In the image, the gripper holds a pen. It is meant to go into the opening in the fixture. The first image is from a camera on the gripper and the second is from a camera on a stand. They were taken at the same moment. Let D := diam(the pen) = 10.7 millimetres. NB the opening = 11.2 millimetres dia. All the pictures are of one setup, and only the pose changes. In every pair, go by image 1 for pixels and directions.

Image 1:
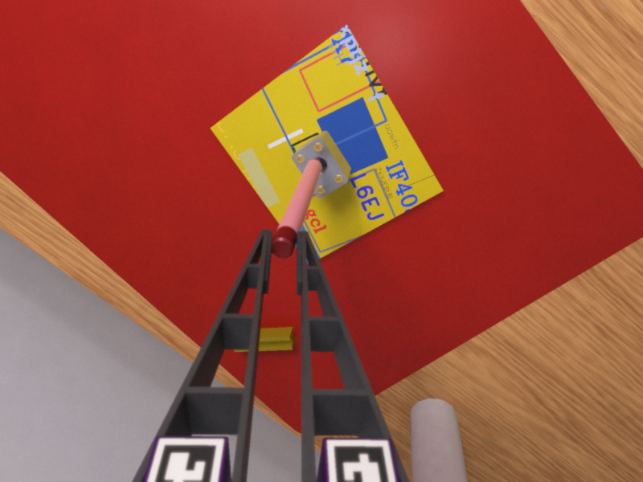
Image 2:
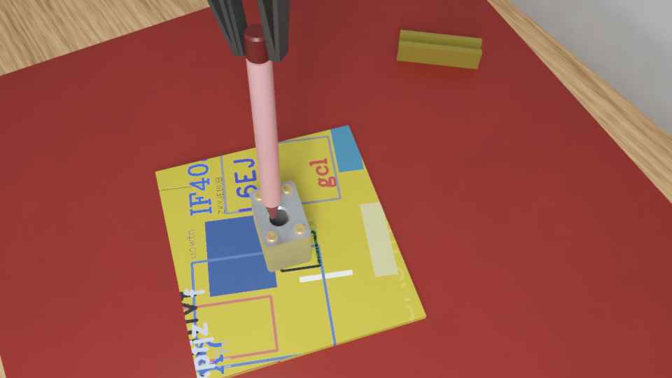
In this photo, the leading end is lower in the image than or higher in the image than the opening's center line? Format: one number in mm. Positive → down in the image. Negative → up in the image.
-7.4

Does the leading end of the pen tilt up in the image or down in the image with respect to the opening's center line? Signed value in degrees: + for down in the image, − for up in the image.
-5

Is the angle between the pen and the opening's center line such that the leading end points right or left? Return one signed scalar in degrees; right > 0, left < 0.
-1
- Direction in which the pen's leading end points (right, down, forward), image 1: [0.13, -0.48, 0.87]

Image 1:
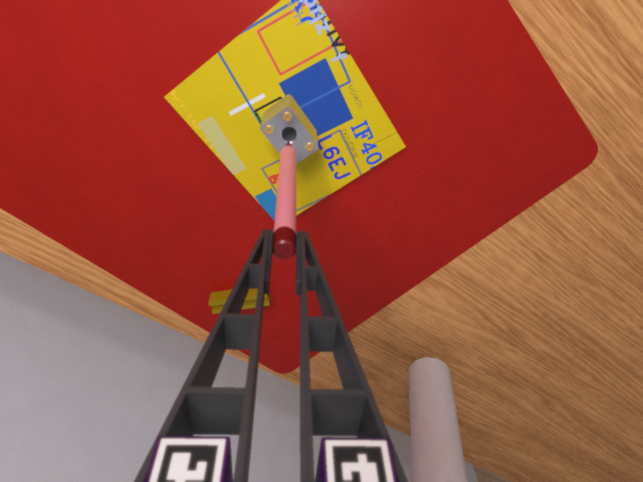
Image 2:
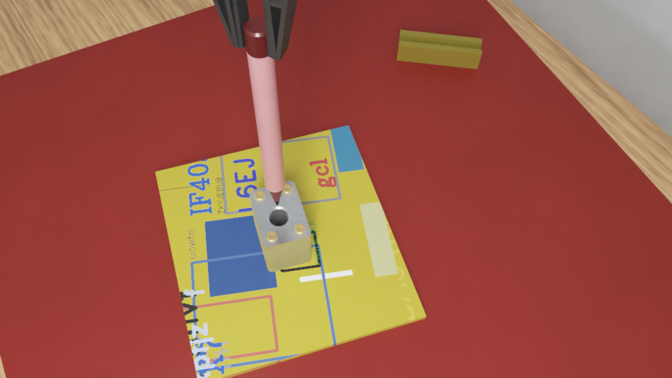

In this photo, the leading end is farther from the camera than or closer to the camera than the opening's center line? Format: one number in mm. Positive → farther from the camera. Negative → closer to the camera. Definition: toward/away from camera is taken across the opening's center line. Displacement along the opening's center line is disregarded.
0.0

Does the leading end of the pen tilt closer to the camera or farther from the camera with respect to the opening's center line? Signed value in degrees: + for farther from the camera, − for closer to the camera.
0

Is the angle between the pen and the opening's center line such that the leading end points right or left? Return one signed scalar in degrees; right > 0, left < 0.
0
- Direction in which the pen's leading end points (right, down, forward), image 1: [-0.04, -0.56, 0.83]

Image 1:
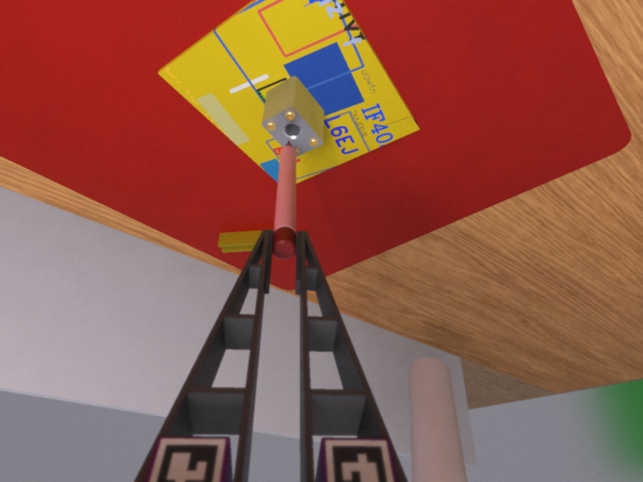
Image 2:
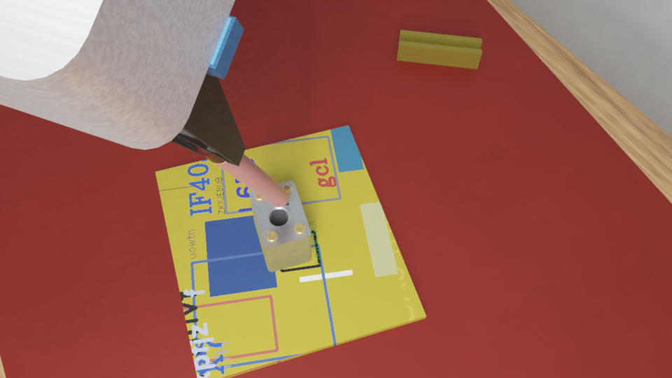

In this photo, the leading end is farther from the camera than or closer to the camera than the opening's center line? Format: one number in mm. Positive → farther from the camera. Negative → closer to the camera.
8.8

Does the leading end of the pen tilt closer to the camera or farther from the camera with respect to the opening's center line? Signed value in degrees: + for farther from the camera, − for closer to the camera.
22

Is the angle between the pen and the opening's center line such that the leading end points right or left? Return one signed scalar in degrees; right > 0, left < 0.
-1
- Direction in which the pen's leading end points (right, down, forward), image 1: [-0.04, -0.56, 0.83]
